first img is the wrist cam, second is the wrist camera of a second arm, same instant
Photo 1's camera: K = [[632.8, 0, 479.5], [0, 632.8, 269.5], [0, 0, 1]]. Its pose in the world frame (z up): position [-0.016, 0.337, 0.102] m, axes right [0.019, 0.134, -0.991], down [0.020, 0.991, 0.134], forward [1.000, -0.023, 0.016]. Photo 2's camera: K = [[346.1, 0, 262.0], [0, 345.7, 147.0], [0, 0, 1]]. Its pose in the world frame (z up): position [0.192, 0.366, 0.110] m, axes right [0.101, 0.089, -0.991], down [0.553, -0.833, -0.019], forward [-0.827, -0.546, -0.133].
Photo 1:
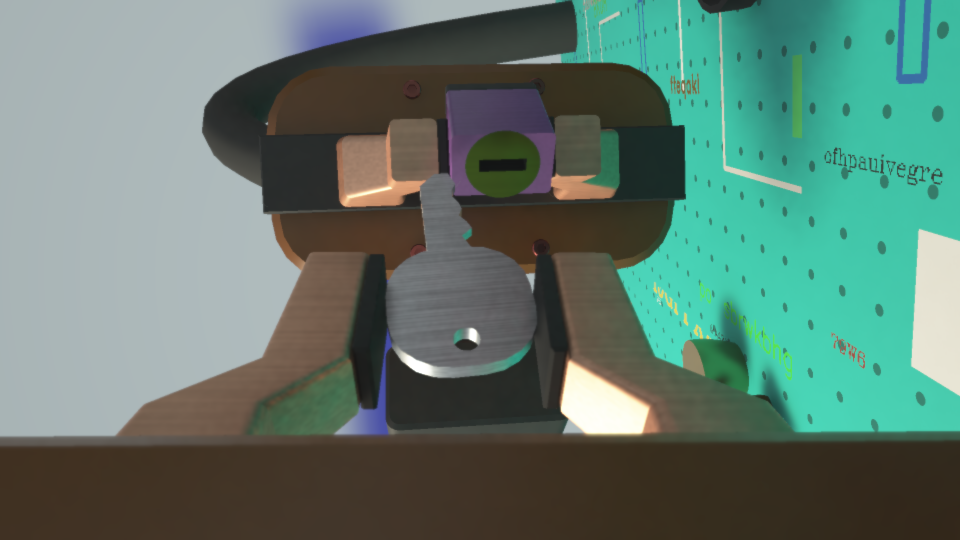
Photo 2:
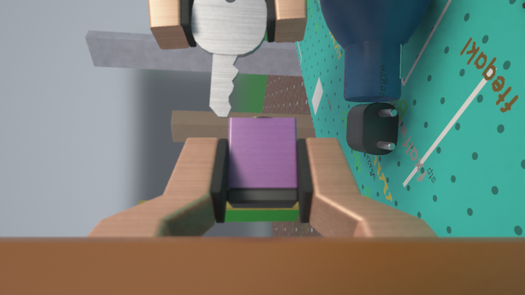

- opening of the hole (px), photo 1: (502, 165)
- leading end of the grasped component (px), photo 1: (440, 177)
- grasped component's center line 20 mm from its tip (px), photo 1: (453, 258)
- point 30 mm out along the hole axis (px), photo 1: (526, 264)
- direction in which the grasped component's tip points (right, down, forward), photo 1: [-0.14, -0.76, 0.63]
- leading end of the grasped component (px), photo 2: (223, 117)
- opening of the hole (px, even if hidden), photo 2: (262, 125)
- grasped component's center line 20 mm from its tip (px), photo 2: (227, 52)
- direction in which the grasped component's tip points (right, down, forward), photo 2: [-0.06, 0.99, -0.09]
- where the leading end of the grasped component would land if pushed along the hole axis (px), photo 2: (222, 124)
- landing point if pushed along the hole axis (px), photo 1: (440, 171)

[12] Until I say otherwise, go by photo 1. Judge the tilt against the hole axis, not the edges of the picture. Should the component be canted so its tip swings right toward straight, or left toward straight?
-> Right

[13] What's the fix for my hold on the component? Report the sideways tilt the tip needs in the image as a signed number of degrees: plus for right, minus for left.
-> 1.5°

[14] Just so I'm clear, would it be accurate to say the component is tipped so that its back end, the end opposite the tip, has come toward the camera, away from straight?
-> No

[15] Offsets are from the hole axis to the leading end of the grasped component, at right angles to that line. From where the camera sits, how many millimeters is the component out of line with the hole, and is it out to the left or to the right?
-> 11.8 mm, to the left

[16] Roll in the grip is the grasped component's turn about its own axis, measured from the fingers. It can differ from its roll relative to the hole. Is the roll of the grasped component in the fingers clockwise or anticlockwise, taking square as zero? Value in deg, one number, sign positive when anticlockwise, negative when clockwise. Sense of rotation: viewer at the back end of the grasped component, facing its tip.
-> -1.1
